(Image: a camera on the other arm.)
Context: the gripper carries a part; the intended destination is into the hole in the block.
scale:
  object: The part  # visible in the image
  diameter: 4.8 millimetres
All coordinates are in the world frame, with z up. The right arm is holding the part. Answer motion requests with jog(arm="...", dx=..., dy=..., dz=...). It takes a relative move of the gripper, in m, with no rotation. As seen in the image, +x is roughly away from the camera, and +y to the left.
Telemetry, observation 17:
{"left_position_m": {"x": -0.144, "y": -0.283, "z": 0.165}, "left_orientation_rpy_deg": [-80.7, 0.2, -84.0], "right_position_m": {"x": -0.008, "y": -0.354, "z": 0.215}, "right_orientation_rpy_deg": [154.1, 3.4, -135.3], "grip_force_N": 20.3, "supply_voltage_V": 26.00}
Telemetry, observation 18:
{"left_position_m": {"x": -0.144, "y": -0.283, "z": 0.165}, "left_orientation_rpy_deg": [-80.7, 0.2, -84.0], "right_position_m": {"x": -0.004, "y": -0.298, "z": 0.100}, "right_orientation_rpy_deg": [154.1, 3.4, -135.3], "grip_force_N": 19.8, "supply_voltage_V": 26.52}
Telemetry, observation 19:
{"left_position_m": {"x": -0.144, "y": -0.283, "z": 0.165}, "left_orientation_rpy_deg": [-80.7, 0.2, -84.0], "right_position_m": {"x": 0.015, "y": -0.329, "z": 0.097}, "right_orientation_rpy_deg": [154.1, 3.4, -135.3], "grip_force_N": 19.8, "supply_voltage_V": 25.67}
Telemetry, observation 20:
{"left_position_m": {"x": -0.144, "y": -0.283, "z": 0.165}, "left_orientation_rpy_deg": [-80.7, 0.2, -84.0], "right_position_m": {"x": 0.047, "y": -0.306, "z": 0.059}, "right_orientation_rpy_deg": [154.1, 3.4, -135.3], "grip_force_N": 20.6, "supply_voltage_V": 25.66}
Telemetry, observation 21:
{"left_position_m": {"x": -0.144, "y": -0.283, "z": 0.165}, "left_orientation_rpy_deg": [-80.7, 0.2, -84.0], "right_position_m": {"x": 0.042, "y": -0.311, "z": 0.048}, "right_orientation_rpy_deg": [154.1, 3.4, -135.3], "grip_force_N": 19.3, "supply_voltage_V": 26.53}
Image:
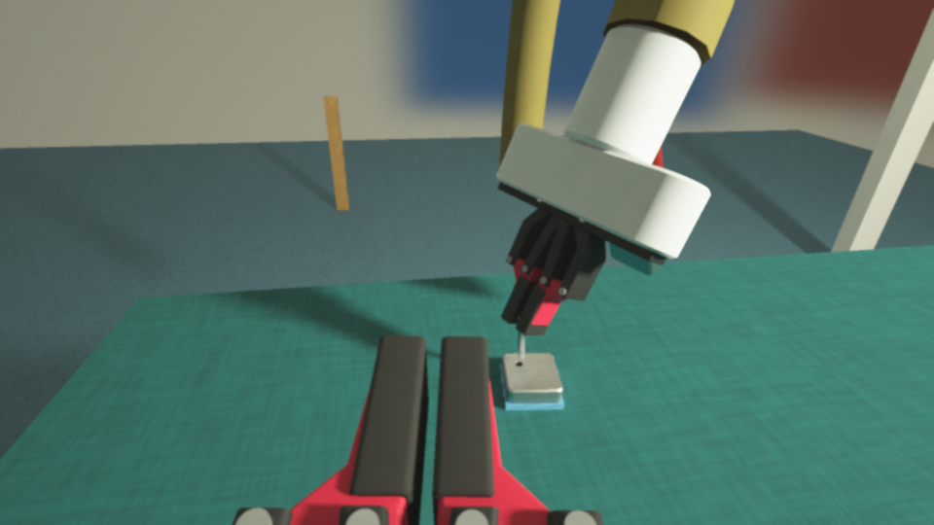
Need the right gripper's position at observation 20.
{"x": 0.047, "y": -0.306, "z": 0.059}
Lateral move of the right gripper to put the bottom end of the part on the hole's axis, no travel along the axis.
jog(arm="right", dx=-0.001, dy=0.001, dz=0.000)
